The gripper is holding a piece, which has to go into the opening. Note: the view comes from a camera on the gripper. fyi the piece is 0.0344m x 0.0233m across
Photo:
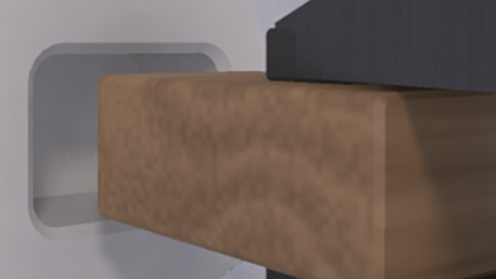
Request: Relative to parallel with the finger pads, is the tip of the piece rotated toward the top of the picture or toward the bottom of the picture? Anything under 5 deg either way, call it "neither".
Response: neither
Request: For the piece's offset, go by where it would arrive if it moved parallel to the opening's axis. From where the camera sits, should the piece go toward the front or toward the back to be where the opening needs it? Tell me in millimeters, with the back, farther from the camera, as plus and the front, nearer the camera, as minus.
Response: -1 mm
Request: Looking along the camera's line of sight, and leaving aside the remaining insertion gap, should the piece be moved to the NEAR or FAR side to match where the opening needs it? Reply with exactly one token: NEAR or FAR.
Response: NEAR
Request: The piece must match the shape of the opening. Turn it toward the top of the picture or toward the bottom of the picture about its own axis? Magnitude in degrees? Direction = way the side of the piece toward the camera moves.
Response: 0 deg
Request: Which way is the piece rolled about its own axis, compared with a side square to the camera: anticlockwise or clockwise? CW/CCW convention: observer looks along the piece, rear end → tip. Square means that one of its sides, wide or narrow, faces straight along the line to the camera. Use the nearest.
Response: Anticlockwise
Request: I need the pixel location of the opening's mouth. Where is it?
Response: (138, 136)
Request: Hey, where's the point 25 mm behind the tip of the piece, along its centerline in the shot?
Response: (279, 155)
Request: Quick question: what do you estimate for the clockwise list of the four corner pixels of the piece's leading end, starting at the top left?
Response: (99, 79), (249, 75), (249, 192), (99, 212)
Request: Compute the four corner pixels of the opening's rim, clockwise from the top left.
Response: (38, 54), (224, 52), (224, 206), (38, 232)
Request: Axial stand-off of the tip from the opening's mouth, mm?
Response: 11 mm
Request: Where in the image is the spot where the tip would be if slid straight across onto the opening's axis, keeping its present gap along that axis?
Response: (173, 141)
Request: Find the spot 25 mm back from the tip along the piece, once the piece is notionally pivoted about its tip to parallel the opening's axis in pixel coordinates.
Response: (279, 154)
